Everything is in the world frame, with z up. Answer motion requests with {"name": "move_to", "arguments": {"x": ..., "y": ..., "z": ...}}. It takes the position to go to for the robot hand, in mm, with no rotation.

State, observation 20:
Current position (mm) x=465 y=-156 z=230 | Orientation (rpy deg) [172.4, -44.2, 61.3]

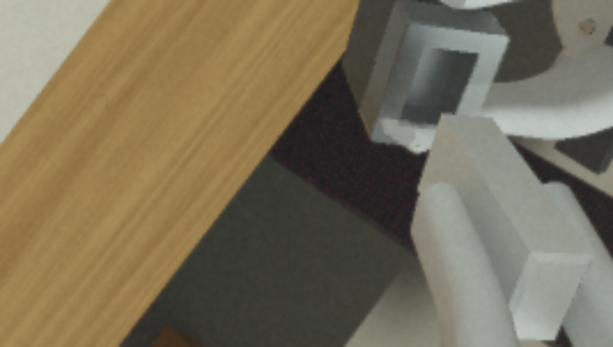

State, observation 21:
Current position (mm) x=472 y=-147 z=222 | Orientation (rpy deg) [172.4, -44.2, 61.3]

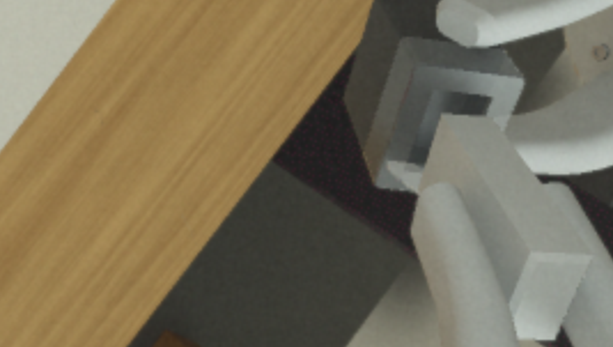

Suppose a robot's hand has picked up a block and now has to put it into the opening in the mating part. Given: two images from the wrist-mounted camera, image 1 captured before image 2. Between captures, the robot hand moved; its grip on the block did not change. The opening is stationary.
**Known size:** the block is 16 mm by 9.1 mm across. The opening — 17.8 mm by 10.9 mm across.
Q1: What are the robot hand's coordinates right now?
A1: x=472 y=-147 z=222
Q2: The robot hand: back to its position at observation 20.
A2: {"name": "move_to", "arguments": {"x": 465, "y": -156, "z": 230}}
